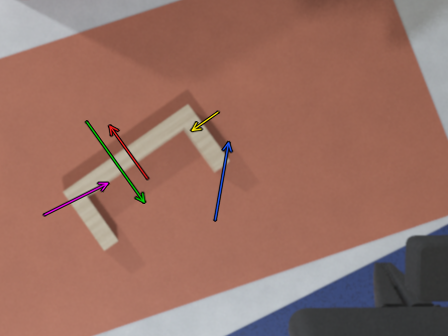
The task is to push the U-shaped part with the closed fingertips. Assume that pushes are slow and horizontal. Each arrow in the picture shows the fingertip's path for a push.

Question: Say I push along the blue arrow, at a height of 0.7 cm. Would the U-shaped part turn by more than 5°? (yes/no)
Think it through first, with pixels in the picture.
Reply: The push goes from (215, 220) to (228, 142).
In the picture, it goes mostly up.
The center of mass is at (139, 167).
The push's line passes right of the center of mass.
Pushing up, right of the center of mass, turns it counterclockwise.
Answer: yes
